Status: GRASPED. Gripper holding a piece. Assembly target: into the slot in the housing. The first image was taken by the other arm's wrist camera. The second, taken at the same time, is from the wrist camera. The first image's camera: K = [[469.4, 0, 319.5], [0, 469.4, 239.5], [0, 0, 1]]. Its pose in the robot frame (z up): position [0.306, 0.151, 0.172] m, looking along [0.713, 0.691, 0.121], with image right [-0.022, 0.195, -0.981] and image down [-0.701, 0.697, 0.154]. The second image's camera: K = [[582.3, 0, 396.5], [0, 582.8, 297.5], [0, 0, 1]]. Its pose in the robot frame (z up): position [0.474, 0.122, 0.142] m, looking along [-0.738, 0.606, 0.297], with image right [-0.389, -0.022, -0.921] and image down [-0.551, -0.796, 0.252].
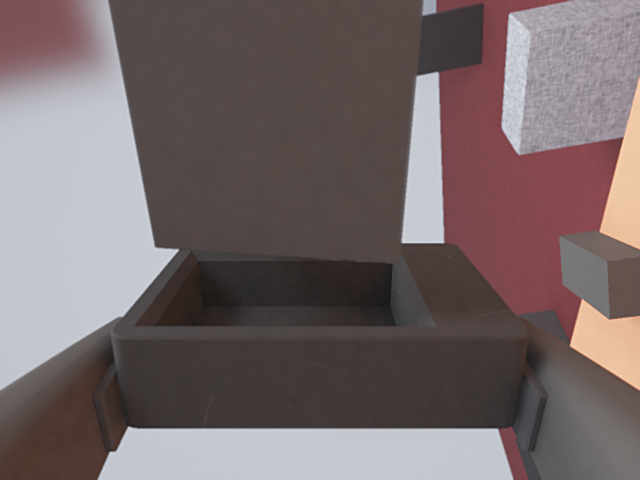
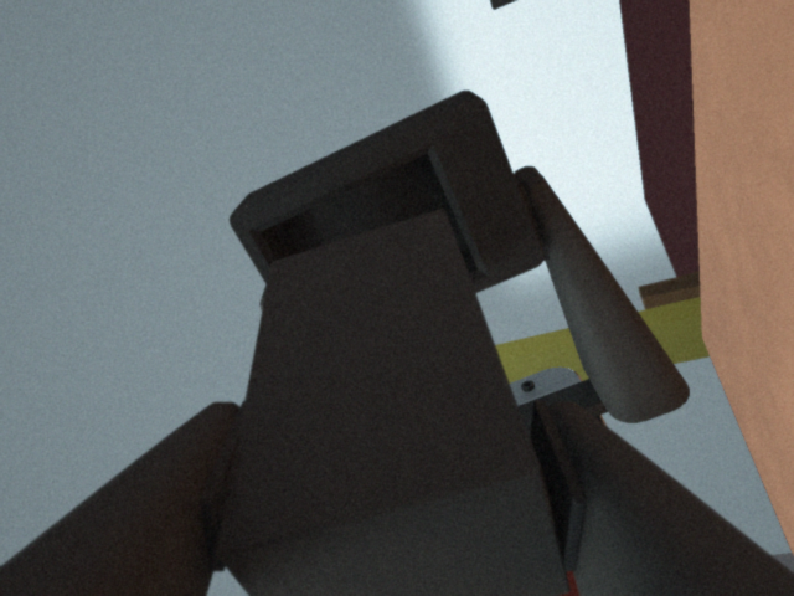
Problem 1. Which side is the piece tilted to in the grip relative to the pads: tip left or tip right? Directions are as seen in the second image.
left
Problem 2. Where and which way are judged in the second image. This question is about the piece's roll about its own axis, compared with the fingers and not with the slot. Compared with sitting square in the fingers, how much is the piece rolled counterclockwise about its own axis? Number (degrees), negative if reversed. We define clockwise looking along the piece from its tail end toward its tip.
17
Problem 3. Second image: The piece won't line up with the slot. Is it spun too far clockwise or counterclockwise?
It's spun 8° too far clockwise.
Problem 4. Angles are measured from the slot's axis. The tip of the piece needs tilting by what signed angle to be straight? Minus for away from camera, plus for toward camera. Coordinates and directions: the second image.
-8°
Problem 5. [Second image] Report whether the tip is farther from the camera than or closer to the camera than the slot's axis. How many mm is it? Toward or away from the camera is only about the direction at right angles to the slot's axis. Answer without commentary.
2.6 mm farther
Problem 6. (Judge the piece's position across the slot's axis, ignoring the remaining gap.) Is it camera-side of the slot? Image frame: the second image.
No.
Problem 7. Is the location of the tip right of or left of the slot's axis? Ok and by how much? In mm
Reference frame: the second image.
1.5 mm right
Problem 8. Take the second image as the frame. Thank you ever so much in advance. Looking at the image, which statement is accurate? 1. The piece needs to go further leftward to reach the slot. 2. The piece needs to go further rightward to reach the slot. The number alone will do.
1
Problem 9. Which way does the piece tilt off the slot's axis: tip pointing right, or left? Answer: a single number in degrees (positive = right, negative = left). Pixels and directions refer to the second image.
-4
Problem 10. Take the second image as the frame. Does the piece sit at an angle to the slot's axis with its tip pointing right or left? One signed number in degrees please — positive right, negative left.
-4
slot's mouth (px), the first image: (291, 281)
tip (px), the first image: (289, 220)
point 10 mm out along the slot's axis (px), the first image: (290, 235)
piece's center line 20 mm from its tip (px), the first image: (285, 116)
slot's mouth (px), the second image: (371, 253)
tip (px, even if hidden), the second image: (375, 283)
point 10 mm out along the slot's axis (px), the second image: (370, 267)
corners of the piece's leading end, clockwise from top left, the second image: (274, 262), (442, 209), (469, 304), (316, 349)
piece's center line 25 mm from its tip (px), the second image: (382, 347)
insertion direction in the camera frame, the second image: [-0.02, -0.41, 0.91]
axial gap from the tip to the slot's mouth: 14.0 mm
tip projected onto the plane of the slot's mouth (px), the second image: (376, 263)
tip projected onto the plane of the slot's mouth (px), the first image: (290, 287)
